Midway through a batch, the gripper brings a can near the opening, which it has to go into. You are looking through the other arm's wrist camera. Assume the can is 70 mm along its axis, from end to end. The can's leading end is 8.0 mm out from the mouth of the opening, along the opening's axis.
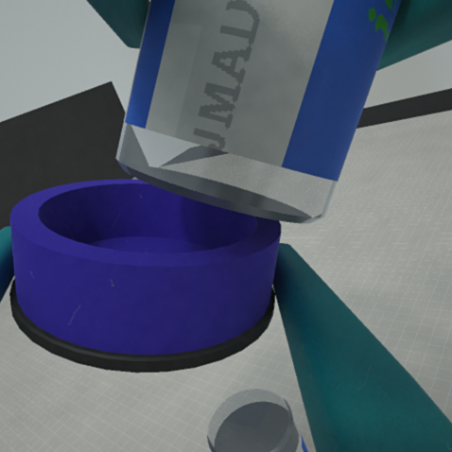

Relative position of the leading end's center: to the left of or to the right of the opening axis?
right
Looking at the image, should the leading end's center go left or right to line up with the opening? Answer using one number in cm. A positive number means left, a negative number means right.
1.72
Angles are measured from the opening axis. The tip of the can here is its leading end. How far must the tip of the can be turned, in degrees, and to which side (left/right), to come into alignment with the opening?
10 degrees, right
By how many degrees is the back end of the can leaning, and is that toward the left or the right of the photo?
10°, toward the right.
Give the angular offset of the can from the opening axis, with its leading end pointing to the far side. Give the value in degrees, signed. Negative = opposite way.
-7
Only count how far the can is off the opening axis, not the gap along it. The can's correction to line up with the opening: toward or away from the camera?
Away
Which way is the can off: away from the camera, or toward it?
toward
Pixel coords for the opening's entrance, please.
x=151, y=209
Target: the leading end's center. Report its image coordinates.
x=218, y=191
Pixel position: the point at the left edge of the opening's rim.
x=45, y=201
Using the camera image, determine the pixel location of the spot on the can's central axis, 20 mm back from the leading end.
x=240, y=112
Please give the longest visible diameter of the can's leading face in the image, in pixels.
199 px
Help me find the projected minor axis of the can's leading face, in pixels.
24 px
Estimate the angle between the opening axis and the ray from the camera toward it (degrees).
72 degrees
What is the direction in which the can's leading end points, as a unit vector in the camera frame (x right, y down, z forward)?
[-0.26, 0.94, 0.22]
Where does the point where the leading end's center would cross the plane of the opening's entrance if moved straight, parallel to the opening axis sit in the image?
x=215, y=220
